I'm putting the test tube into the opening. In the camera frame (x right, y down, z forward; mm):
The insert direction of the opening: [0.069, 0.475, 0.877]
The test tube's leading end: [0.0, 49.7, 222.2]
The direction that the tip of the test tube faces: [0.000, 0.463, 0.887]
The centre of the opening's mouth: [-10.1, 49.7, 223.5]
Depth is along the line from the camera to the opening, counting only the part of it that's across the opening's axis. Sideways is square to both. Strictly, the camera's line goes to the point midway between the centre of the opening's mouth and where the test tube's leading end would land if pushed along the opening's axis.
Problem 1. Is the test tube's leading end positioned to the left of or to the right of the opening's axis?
Right
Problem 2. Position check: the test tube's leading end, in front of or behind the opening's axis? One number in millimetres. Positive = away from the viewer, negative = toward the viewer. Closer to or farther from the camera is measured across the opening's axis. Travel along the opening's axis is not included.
-3.7
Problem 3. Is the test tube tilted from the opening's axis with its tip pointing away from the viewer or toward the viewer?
Away
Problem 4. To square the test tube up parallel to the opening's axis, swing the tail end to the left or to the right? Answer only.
Left
